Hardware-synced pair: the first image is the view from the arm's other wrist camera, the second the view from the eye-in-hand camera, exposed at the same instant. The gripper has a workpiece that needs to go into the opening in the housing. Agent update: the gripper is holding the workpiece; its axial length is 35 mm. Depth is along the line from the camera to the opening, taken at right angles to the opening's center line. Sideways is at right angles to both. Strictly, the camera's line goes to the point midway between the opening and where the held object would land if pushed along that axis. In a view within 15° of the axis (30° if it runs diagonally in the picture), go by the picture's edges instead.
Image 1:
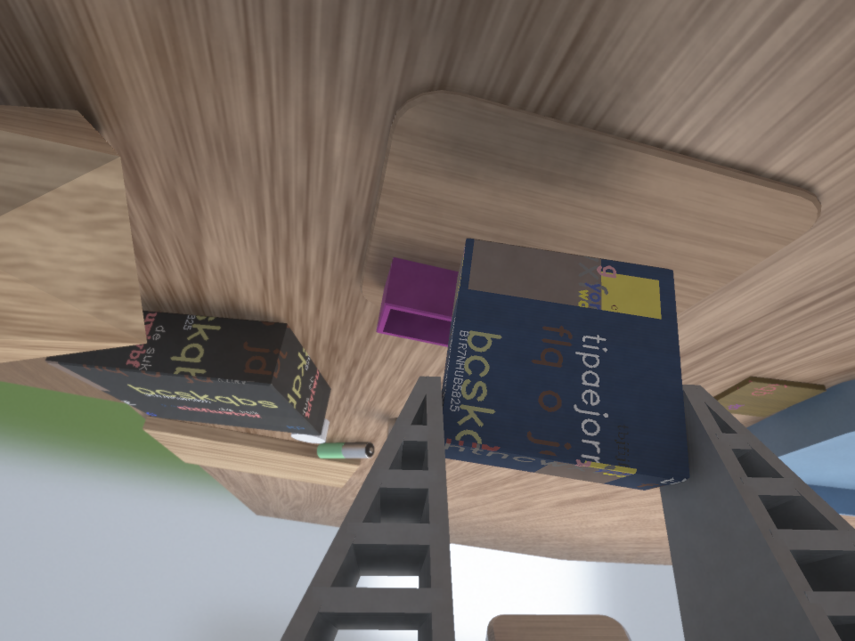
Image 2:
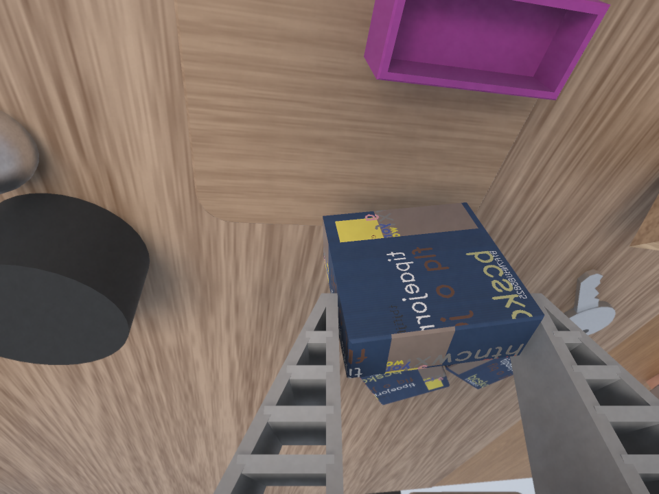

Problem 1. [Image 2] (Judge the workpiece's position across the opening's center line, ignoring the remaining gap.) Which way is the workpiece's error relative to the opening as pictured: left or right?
Left
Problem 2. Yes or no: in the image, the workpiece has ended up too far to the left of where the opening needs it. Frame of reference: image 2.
Yes
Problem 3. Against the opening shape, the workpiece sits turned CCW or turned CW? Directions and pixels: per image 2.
CCW
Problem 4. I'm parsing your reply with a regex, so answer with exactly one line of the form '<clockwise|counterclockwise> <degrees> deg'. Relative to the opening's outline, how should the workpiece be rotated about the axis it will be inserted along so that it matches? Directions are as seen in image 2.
clockwise 9 deg
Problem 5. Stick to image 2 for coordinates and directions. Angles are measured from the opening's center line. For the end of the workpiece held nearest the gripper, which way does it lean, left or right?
right
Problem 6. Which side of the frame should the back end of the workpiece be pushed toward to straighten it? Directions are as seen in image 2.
Left
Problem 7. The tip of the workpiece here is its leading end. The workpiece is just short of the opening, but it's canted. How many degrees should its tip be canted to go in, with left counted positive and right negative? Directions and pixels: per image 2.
-2°
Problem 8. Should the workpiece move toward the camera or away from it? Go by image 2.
toward
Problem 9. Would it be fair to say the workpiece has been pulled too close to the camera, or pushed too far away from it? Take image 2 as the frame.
pushed
